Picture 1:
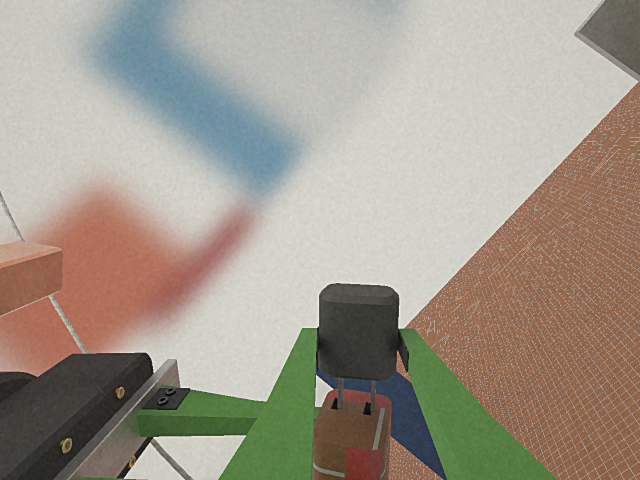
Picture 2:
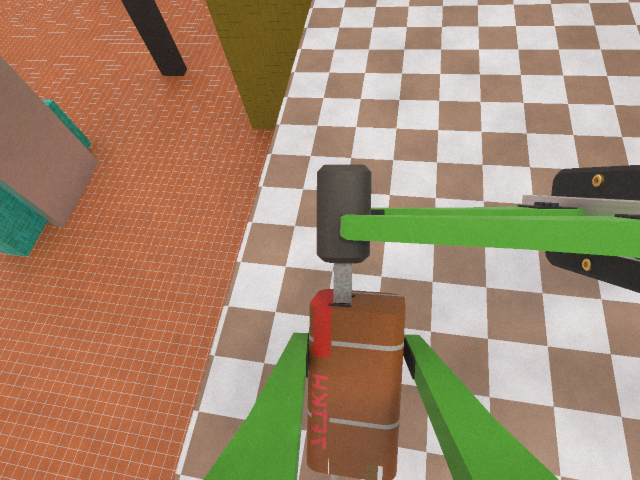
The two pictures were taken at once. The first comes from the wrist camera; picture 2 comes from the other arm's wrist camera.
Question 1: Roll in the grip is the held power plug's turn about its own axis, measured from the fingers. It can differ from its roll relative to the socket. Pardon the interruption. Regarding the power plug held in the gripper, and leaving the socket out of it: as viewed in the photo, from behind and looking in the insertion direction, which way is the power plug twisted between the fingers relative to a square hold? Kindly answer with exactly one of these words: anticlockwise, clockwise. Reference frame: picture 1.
clockwise

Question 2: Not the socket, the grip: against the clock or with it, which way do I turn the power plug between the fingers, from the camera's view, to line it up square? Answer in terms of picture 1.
against

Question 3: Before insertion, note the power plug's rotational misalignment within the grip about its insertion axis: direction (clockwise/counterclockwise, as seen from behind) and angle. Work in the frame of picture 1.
Clockwise, 9°

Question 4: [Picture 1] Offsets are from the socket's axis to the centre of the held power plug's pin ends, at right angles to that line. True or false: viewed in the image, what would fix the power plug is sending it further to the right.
False

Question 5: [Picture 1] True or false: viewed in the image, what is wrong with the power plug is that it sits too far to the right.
True

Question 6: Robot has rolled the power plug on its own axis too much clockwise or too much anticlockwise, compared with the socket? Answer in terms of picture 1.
anticlockwise
